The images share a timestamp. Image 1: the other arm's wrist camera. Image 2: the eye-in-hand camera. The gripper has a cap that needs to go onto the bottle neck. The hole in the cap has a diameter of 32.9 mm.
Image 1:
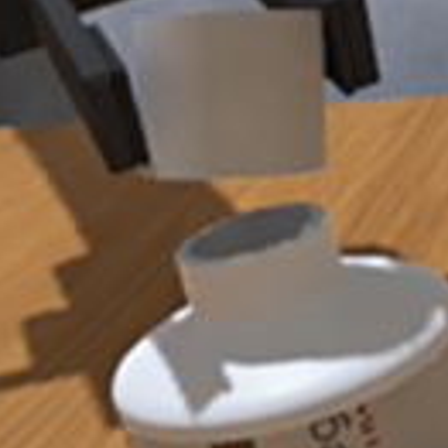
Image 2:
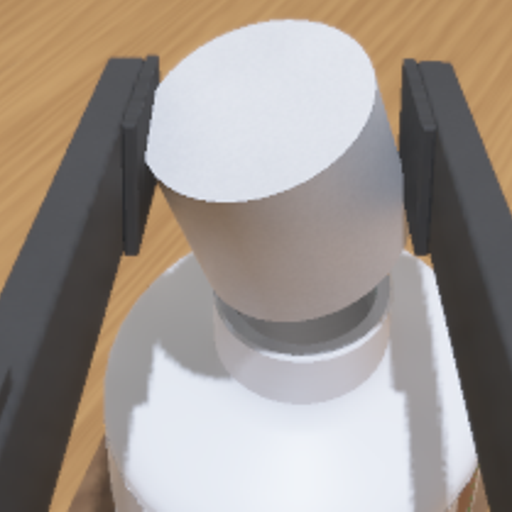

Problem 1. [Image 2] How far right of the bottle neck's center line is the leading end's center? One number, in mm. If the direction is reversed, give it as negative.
-0.1
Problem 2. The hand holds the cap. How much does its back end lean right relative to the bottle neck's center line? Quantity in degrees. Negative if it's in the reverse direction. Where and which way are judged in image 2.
-16
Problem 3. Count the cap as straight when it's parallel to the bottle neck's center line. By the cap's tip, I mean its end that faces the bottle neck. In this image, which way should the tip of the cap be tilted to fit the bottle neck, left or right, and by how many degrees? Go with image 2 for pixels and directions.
Left, 16 degrees
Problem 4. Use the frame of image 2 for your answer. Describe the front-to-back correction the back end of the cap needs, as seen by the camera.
Leaning away from the camera
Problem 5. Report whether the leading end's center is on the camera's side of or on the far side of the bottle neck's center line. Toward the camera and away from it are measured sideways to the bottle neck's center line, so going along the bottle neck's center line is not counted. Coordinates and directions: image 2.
far side
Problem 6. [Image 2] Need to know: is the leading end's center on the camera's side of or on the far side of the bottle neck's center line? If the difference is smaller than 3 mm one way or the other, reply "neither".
neither
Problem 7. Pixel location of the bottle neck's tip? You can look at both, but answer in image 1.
(250, 231)
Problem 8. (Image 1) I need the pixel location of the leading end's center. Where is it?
(233, 171)
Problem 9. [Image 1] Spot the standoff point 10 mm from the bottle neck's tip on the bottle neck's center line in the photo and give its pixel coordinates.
(236, 184)
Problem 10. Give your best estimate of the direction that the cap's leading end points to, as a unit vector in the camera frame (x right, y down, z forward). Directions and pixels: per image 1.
[0.04, 1.00, -0.02]
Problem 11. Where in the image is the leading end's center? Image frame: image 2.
(306, 224)
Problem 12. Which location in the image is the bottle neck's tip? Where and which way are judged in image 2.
(304, 282)
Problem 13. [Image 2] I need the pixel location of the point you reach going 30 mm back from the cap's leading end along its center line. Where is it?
(258, 106)
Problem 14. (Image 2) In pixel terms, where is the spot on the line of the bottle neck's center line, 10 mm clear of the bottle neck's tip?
(305, 242)
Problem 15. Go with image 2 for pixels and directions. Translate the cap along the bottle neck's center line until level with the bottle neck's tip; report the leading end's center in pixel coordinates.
(303, 277)
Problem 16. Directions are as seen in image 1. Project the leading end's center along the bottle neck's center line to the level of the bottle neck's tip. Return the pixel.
(252, 232)
